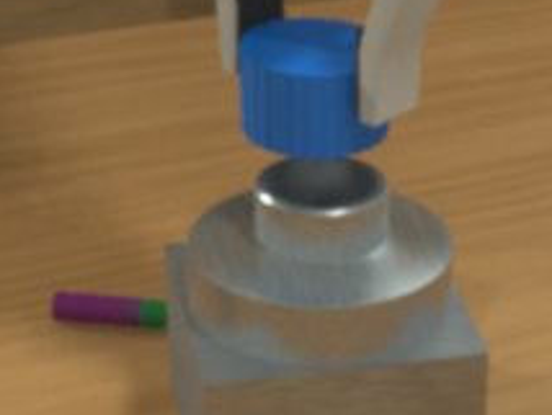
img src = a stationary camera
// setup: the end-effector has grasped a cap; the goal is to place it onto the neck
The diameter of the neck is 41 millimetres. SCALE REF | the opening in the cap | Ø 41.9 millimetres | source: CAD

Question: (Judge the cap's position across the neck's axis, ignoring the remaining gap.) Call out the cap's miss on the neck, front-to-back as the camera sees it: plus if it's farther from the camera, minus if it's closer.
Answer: +16 mm
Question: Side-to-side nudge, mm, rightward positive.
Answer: 2 mm
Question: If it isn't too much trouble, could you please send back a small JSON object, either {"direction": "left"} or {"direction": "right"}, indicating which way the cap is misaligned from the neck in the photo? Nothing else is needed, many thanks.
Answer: {"direction": "left"}
